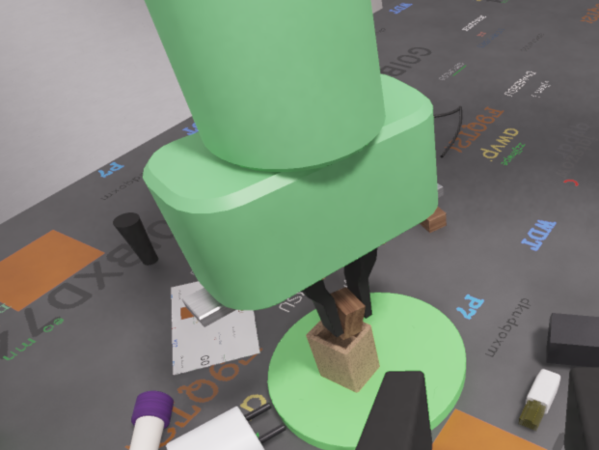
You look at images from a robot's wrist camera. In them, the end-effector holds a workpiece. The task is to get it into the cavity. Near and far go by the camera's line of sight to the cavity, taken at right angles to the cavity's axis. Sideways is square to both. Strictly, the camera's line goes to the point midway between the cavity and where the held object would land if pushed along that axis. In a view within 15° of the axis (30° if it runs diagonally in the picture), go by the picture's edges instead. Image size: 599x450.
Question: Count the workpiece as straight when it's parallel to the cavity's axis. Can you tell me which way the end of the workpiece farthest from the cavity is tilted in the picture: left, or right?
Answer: Right
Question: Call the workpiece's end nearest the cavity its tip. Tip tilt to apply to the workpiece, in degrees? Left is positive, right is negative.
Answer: -14°
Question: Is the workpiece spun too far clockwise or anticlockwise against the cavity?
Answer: clockwise
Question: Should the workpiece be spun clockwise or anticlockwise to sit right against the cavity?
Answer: anticlockwise
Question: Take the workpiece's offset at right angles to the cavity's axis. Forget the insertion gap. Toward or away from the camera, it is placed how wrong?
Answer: Too much toward the camera
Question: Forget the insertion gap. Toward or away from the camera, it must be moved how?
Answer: Away from the camera
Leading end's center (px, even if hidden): (343, 326)
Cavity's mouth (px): (338, 330)
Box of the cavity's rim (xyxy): [315, 315, 361, 346]
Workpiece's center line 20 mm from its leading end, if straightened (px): (336, 301)
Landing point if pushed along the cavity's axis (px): (345, 334)
